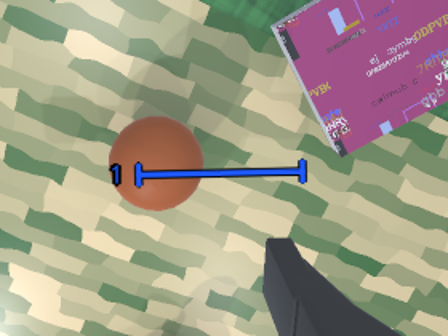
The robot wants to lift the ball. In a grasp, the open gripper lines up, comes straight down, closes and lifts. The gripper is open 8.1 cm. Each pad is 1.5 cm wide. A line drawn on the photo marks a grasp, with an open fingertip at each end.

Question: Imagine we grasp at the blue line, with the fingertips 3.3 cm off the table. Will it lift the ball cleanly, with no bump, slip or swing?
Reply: No
